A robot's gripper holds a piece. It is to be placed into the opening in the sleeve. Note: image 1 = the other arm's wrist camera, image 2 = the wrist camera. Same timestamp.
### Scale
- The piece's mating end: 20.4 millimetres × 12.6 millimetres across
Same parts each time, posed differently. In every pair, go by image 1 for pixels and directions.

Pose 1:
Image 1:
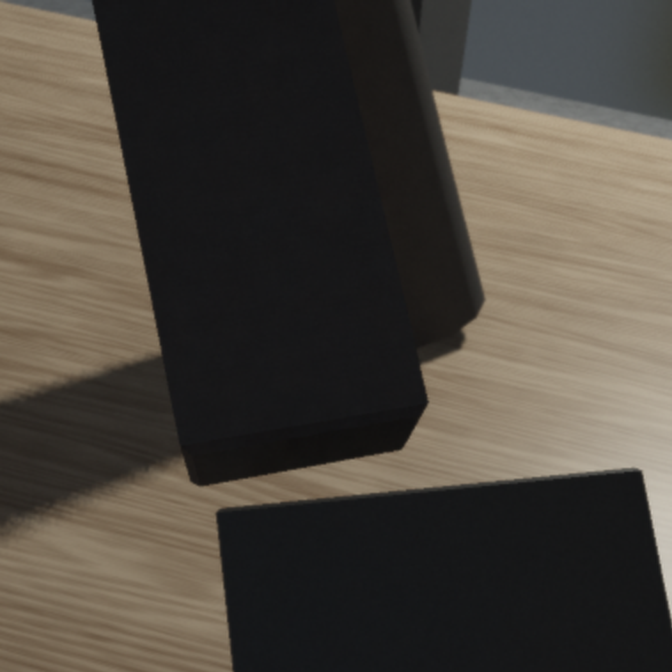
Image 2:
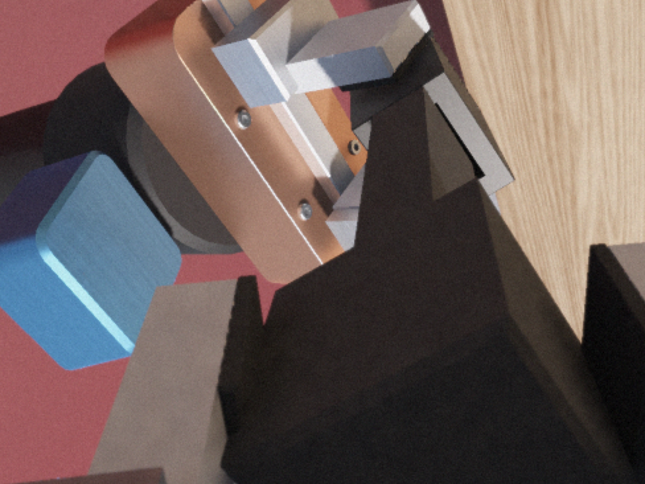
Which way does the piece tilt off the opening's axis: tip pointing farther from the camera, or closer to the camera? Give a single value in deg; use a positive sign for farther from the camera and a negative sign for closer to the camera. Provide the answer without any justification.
+3
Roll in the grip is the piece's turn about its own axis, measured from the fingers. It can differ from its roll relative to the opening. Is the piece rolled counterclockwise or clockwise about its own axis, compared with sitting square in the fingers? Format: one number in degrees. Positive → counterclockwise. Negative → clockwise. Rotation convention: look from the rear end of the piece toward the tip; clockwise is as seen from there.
+29
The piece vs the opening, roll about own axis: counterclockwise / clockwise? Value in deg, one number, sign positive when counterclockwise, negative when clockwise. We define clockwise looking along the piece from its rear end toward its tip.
-1
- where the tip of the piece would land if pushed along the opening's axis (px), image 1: (316, 534)

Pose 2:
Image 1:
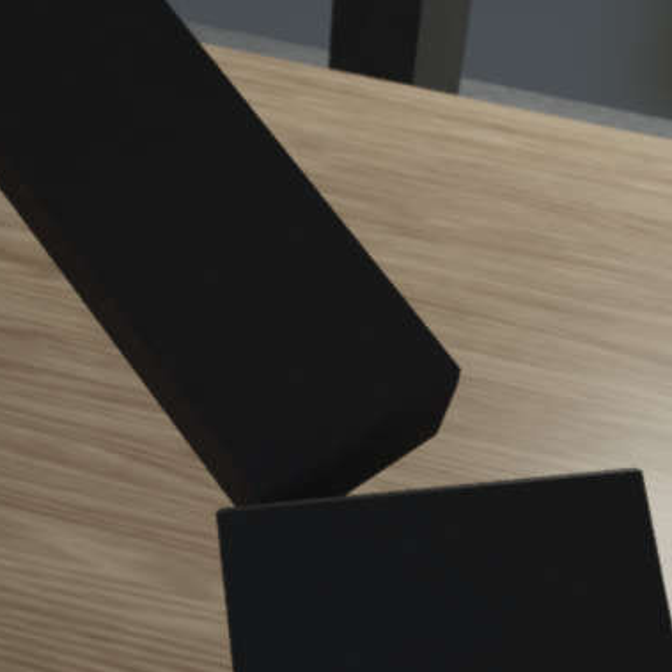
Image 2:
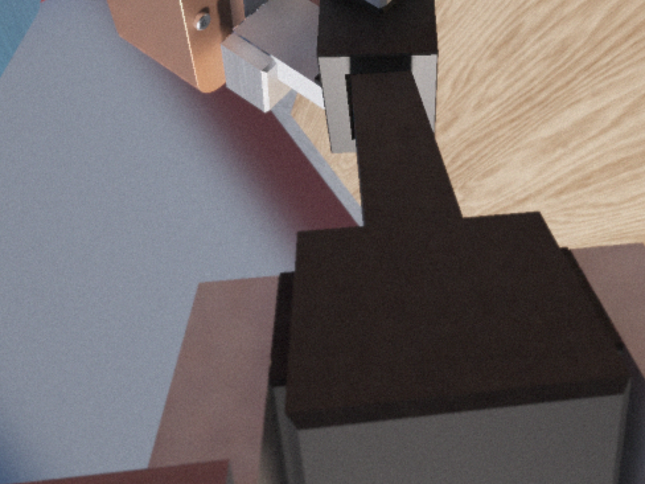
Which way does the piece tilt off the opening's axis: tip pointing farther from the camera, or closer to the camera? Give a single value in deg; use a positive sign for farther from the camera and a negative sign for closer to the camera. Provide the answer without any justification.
+1
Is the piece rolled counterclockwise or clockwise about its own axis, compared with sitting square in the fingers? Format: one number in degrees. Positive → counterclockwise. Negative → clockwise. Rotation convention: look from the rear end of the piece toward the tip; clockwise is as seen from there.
0
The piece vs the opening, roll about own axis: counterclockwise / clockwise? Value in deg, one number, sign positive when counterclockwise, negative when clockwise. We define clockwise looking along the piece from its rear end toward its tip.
0
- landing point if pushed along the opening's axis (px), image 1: (372, 528)

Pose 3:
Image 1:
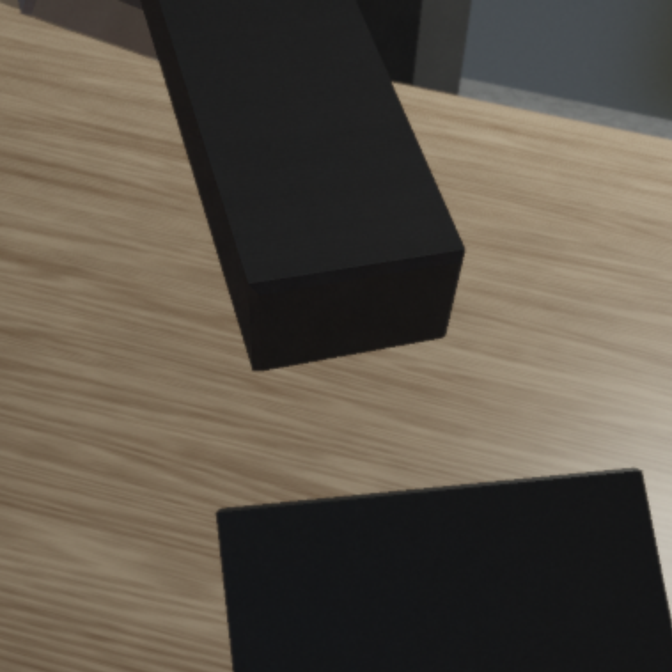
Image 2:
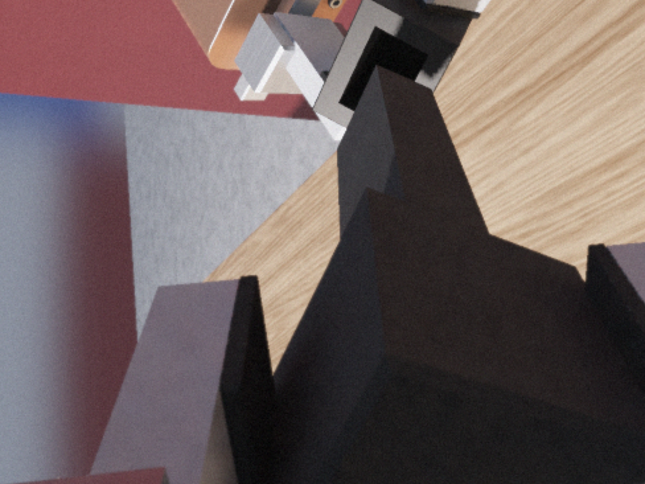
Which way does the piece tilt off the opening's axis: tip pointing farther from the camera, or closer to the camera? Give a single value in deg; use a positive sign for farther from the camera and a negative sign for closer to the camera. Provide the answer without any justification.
-13
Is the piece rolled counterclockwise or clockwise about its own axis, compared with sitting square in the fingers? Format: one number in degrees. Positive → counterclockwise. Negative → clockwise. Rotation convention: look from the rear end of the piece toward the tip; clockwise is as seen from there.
-28
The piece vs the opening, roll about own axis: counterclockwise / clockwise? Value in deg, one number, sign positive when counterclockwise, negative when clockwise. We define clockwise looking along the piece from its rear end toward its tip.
0
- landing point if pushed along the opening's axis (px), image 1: (389, 536)

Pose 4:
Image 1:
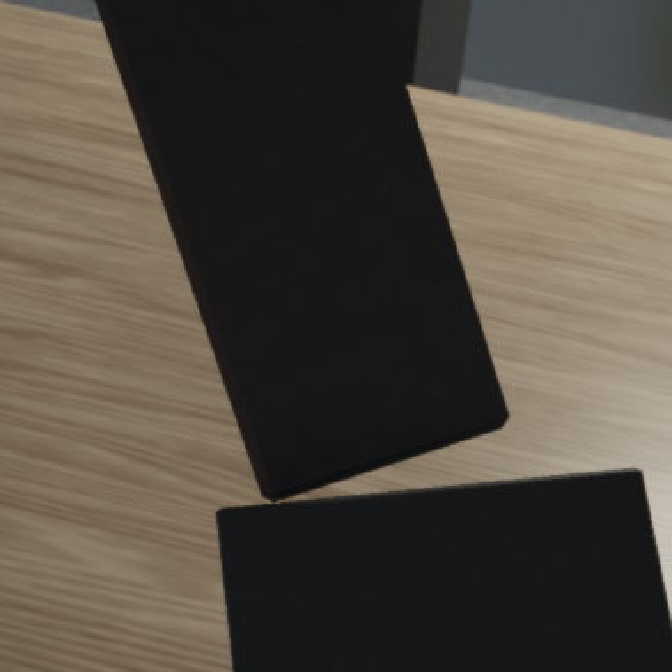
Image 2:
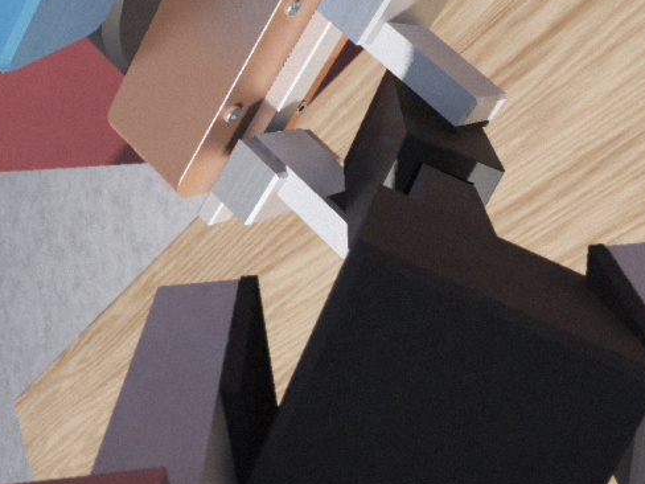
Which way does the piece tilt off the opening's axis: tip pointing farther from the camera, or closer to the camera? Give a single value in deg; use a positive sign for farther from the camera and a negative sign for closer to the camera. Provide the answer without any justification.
+16
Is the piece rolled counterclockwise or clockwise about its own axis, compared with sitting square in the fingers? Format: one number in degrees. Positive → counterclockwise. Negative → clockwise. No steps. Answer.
-28
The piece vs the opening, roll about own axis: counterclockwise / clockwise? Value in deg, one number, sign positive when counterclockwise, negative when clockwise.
0
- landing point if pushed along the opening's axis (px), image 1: (391, 523)

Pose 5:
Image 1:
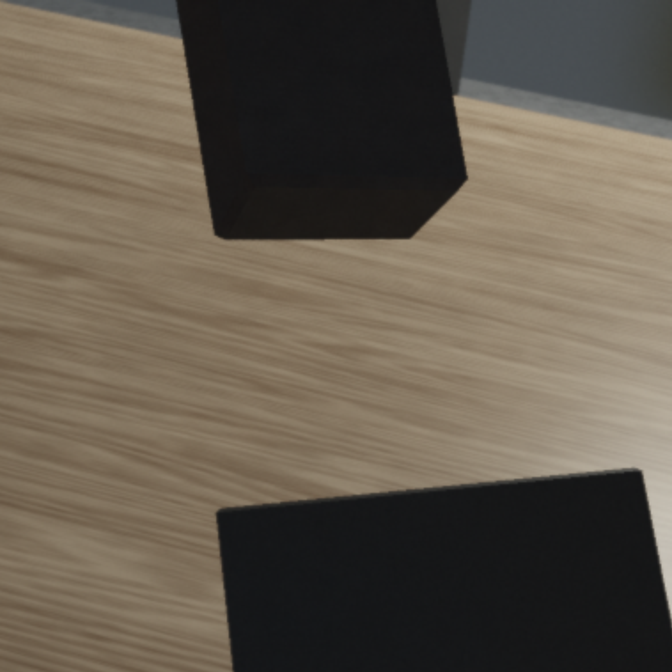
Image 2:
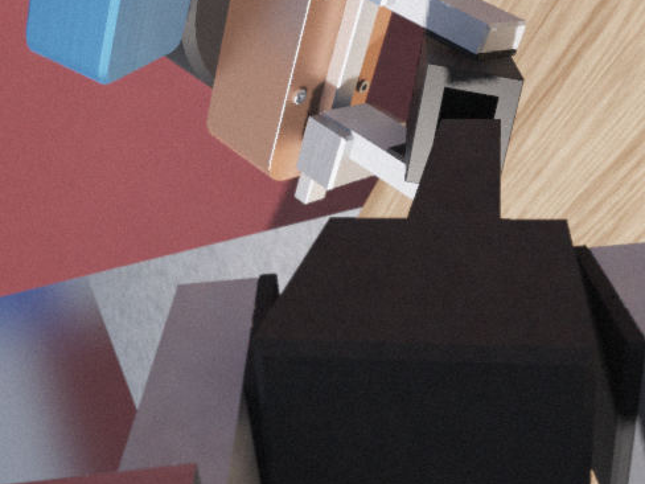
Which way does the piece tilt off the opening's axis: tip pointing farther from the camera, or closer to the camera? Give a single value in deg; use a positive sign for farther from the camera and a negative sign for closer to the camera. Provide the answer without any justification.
+8
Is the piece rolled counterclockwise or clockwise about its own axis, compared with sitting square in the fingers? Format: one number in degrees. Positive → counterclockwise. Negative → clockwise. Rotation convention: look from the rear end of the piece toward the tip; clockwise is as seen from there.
-1
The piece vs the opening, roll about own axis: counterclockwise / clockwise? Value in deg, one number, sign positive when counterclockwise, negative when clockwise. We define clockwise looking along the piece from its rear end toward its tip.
+12
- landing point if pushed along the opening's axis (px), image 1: (384, 524)
